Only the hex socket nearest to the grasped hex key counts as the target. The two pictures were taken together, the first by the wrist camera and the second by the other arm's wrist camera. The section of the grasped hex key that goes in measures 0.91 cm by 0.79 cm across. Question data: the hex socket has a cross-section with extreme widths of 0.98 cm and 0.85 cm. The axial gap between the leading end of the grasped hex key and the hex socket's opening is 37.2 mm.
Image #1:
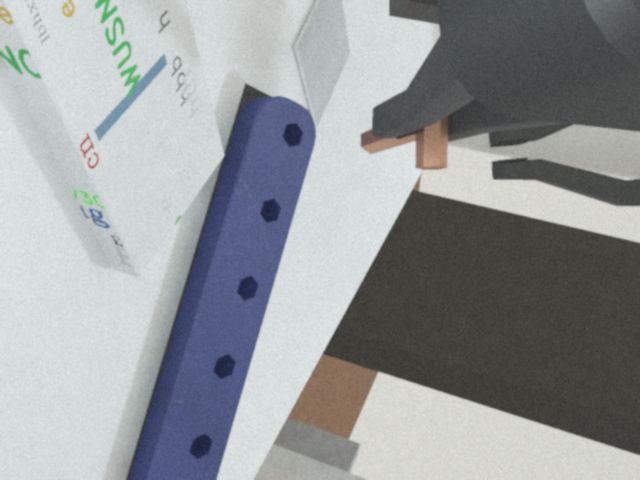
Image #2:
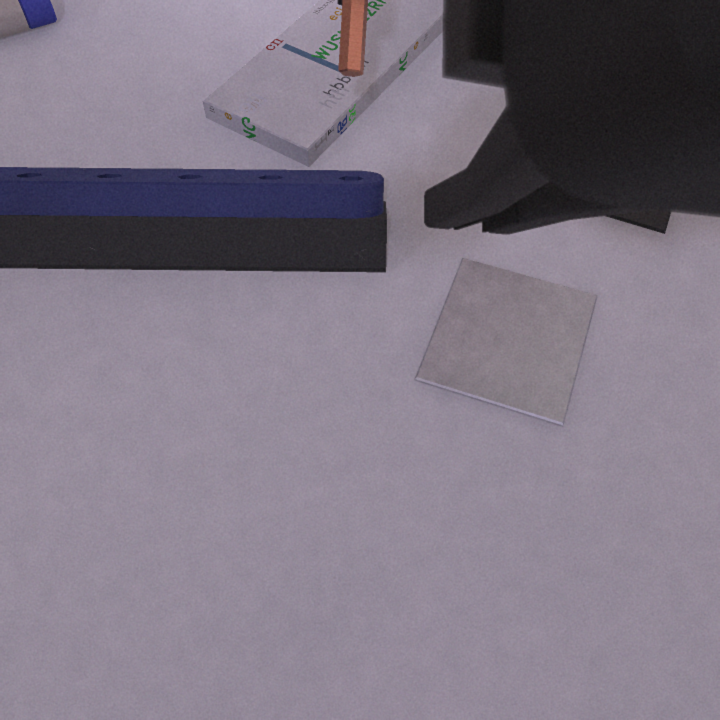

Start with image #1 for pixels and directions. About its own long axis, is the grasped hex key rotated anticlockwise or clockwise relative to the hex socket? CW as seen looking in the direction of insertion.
anticlockwise
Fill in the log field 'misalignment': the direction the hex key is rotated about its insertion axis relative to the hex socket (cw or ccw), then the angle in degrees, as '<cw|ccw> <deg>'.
ccw 15
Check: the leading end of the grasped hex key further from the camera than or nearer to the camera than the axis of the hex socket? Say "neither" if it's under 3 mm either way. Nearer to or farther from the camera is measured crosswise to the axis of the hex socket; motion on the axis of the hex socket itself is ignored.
further
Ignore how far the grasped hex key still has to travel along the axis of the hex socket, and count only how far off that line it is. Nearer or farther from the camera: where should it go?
nearer
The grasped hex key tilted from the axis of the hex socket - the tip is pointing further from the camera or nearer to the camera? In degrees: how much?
16 degrees further
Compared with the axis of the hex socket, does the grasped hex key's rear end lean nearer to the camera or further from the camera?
nearer
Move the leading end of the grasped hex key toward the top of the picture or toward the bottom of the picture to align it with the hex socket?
up
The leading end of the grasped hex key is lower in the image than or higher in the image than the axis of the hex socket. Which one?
lower
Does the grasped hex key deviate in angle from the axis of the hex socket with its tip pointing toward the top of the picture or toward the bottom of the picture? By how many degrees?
9 degrees down
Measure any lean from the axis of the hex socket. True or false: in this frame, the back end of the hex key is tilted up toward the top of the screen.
True
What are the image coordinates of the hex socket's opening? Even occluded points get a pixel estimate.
(293, 134)
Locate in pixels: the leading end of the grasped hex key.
(370, 141)
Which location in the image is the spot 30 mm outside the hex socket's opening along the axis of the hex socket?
(344, 134)
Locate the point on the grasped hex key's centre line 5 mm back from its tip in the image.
(377, 139)
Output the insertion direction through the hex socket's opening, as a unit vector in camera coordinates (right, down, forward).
[-0.63, -0.13, 0.77]
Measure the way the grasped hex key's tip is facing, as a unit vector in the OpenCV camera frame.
[-0.38, 0.01, 0.92]
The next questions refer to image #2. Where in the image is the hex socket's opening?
(351, 178)
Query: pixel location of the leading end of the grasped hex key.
(350, 73)
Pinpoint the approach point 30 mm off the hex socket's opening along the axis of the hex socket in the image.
(351, 94)
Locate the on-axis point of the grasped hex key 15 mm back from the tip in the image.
(353, 29)
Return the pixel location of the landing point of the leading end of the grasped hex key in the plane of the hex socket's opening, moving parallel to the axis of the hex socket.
(350, 181)
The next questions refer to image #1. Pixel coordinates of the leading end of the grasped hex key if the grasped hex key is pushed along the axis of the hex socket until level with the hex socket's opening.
(304, 140)
